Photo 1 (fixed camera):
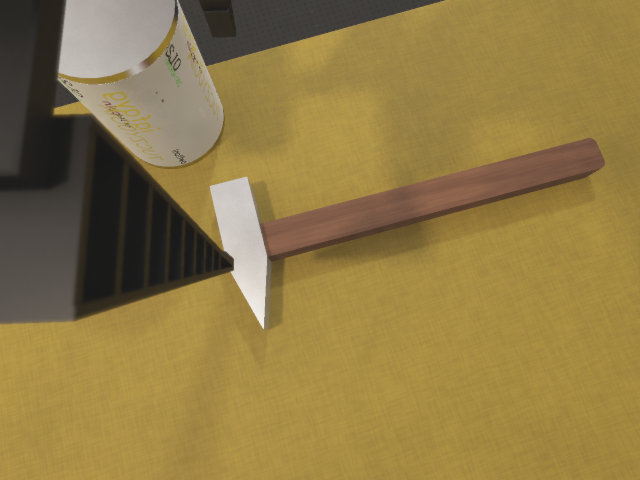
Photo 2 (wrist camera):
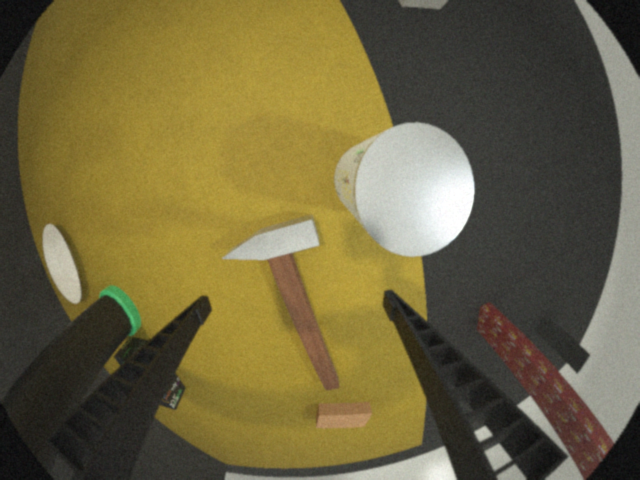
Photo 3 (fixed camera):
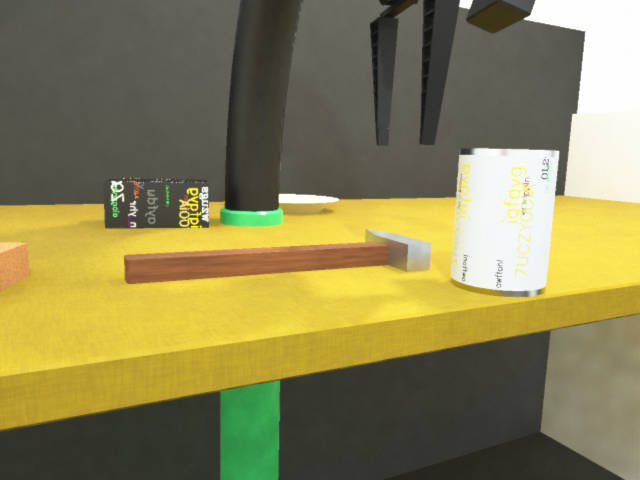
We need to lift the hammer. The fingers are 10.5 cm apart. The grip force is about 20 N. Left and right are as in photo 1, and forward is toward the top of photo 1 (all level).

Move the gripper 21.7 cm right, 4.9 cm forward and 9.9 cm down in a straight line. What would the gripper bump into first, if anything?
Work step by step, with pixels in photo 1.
Path of the gripper's tip: (222, 141) to (569, 139)
Height above the table: 11.2 cm to 1.3 cm
Nothing is in the way.
Answer: Nothing
